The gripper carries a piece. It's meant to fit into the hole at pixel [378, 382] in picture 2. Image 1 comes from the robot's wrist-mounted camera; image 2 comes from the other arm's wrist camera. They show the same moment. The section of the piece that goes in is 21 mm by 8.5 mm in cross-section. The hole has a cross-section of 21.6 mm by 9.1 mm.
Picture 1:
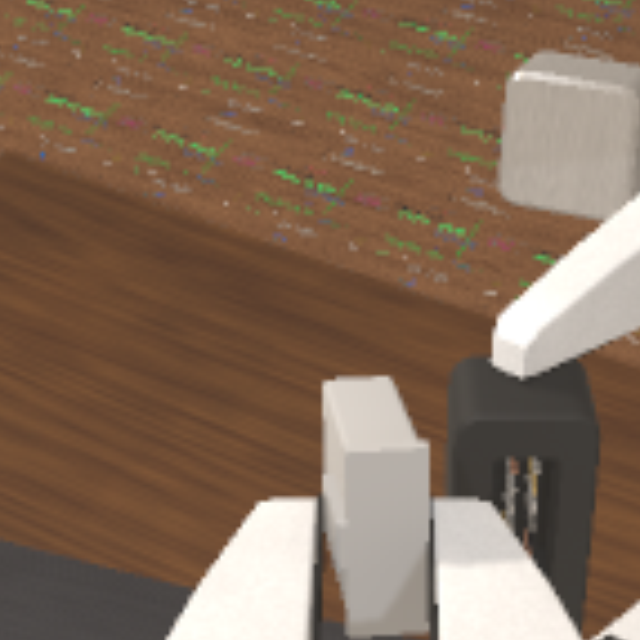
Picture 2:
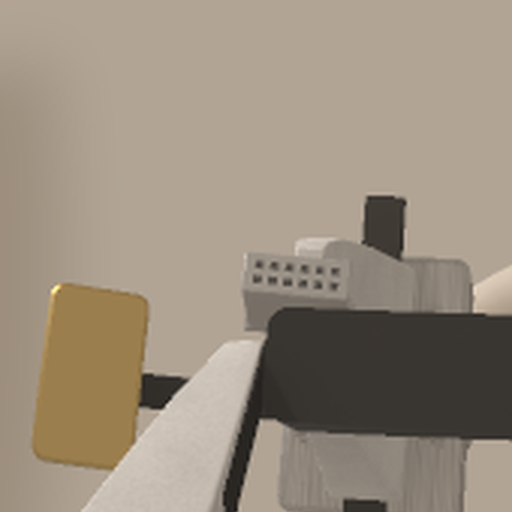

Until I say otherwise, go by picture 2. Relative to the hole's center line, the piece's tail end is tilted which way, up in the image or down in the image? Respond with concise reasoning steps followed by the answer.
Leading end at (296, 275)
10 mm back along its center line: (297, 293)
If it were straight, that would be at (305, 287)
The difference has a component of 6.4 px down in the image
At about 4.77 px/mm, that's 6.4 / 4.77 = 1.3 mm
Its tail end leans asin(1.3 / 10) = 7° that way, so its leading end points up in the image
Answer: Down

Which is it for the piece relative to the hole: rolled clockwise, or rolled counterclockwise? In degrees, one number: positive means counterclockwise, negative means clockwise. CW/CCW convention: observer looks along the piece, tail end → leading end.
1

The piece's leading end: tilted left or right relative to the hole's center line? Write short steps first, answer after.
Leading end at (296, 275)
10 mm back along its center line: (297, 293)
If it were straight, that would be at (305, 287)
The difference has a component of 7.7 px left
At about 4.81 px/mm, that's 7.7 / 4.81 = 1.6 mm
Its tail end leans asin(1.6 / 10) = 9° that way, so its leading end points right
Answer: Right

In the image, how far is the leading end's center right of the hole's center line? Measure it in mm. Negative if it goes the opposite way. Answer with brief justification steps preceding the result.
Leading end at (296, 275), hole at (378, 382)
Gap along the axis ≈ 12.8 mm
Pushed straight in, it lands at (283, 259)
Its miss has a component of 98.3 px left
Scale that way ≈ 5.46 px/mm
Offset = 98.3 / 5.46 = 18.0 mm
Answer: -18.0

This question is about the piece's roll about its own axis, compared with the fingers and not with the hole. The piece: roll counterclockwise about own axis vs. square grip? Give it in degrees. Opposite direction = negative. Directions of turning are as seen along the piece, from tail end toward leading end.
1

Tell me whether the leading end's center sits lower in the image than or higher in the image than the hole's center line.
Higher
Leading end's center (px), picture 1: (358, 457)
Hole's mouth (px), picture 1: (523, 525)
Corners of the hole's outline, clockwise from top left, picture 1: (493, 458), (562, 458), (551, 589), (485, 589)
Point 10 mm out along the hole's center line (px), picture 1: (529, 569)
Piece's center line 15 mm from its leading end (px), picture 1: (376, 509)
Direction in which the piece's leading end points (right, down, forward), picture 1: [-0.15, -0.24, 0.96]
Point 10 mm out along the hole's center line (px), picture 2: (384, 390)
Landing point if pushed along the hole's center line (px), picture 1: (359, 404)

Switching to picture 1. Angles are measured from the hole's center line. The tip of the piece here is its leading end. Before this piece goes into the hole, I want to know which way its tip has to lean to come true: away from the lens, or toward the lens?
Toward the lens
